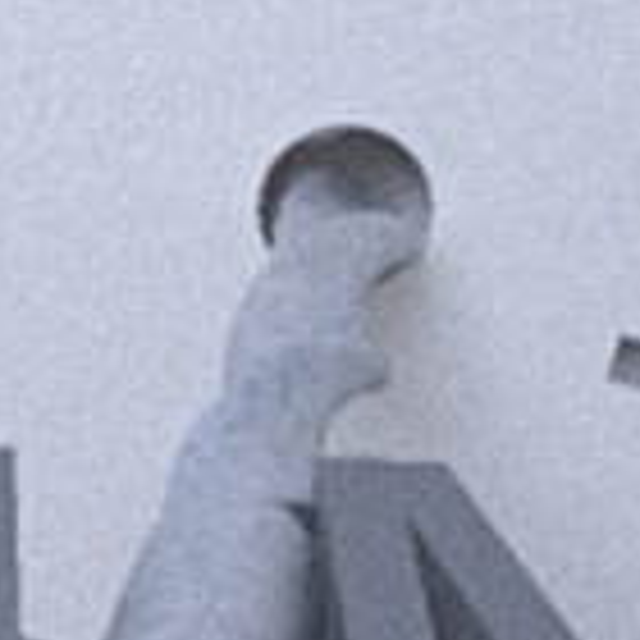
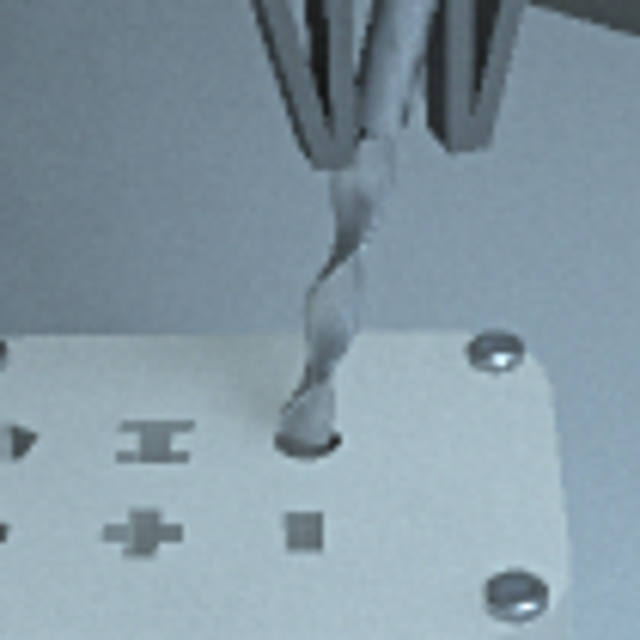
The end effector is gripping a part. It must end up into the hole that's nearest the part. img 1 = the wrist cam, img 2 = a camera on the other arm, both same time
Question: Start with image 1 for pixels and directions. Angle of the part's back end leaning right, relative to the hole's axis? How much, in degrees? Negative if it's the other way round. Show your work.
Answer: Leading end at [357, 217]
30 mm back along its center line: [259, 505]
If it were straight, that would be at [461, 585]
The difference has a component of 172.9 px left
At about 32.98 px/mm, that's 172.9 / 32.98 = 5.2 mm
Its back end leans asin(5.2 / 30) = 10° that way, so its leading end points right
=> -10
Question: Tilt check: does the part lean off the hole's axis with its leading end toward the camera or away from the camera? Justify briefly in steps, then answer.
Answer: Leading end at [357, 217]
30 mm back along its center line: [259, 505]
If it were straight, that would be at [461, 585]
The difference has a component of 117.5 px toward the camera
At about 30.8 px/mm, that's 117.5 / 30.8 = 3.8 mm
Its back end leans asin(3.8 / 30) = 7° that way, so its leading end points away from the camera
=> away
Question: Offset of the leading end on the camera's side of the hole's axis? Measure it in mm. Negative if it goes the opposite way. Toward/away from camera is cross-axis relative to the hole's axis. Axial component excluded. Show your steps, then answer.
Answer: Image 1: leading end at [357, 217], hole at [345, 208]
Image 2: leading end at [303, 434], hole at [307, 440]
Let g be the gap along the axis, d the offset away from image 1's camera, and s the offset to the right in image 1
s ≈ 0.3 mm
In image 1 it looks 0.5 mm out along the axis: 0.37 g + 0.93 d = 0.5
In image 2 it looks 0.6 mm out along the axis: 0.82 g + 0.49 d - 0.28 s = 0.6
Solving: g = 0.7 mm, d = 0.3 mm
=> -0.3
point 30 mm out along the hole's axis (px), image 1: [446, 571]
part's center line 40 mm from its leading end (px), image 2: [384, 85]
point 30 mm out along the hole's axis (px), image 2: [298, 177]
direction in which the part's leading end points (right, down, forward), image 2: [-0.21, 0.85, 0.49]
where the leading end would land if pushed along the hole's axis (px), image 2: [303, 440]
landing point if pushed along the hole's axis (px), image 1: [355, 210]
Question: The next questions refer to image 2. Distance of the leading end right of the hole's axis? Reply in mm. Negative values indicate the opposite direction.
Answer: -0.4
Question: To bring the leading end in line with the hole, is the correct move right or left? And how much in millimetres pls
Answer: right, 0.4 mm
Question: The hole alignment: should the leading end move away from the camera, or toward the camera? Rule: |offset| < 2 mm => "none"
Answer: none
